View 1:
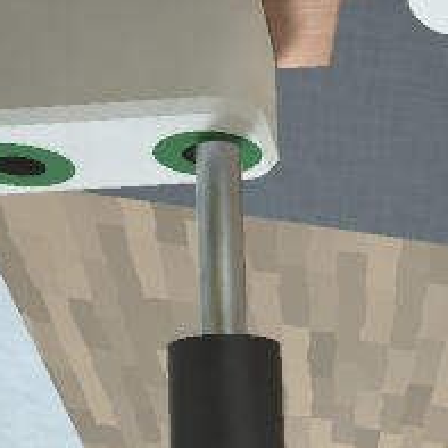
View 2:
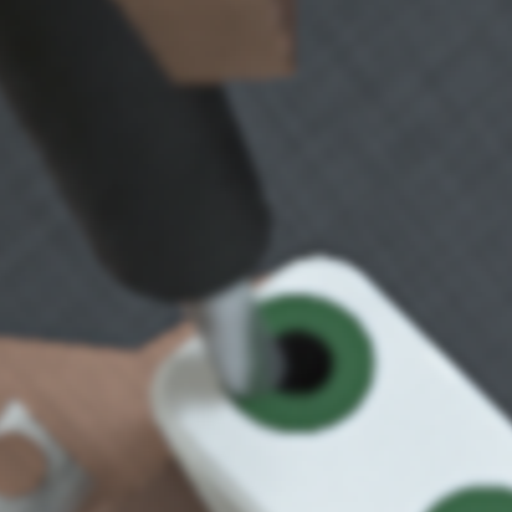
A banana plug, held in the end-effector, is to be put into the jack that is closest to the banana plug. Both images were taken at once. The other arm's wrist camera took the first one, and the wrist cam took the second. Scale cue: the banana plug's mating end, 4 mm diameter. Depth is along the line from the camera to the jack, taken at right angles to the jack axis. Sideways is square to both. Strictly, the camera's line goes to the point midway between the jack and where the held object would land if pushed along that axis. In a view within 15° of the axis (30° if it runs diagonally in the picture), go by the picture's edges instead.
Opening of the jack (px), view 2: (297, 363)
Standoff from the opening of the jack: 0.2 mm
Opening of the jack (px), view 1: (208, 154)
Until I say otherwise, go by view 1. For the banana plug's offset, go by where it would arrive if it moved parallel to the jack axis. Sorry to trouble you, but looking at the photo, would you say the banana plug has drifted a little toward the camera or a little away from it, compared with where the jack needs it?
toward
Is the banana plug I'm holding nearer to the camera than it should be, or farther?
It's nearer than it should be.
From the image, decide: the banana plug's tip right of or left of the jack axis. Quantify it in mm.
0.9 mm right
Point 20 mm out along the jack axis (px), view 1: (215, 373)
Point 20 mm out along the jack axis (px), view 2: (225, 195)
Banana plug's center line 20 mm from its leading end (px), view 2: (171, 202)
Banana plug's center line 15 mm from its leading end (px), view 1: (223, 312)
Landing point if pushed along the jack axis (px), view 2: (252, 371)
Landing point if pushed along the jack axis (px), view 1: (217, 142)
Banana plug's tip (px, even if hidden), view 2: (252, 370)
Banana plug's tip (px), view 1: (217, 143)
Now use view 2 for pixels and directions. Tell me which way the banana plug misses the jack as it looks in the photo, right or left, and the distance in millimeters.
Left, 2.7 millimeters
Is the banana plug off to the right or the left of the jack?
It's off to the left.
